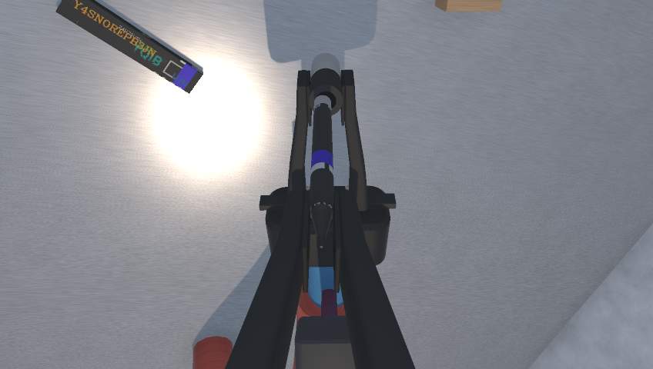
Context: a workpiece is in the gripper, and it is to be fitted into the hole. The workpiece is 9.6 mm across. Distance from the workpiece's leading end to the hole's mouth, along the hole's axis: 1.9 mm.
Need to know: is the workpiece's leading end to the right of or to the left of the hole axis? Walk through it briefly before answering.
Leading end at x=322, y=102, hole at x=325, y=101
Gap along the axis ≈ 1.9 mm
Pushed straight in, it lands at x=322, y=101
Its miss has a component of 3.3 px to the left
Scale that way ≈ 1.76 px/mm
Offset = 3.3 / 1.76 = 1.9 mm
Final answer: left
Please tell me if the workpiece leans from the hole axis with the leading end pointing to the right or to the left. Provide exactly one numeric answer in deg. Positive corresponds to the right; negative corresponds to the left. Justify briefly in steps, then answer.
Leading end at x=322, y=102
50 mm back along its center line: x=322, y=146
If it were straight, that would be at x=322, y=146
The difference has a component of 0.0 px to the right
At about 2.15 px/mm, that's 0.0 / 2.15 = 0.0 mm
Its rear end leans asin(0.0 / 50) = 0° that way
Final answer: 0
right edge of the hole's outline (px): x=336, y=101
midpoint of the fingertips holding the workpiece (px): x=321, y=213
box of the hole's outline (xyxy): [315, 91, 336, 110]
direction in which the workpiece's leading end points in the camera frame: [-0.01, -0.56, 0.83]
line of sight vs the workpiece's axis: 24 deg
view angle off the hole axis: 24 deg
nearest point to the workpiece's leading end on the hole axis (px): x=325, y=102
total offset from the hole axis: 1.8 mm
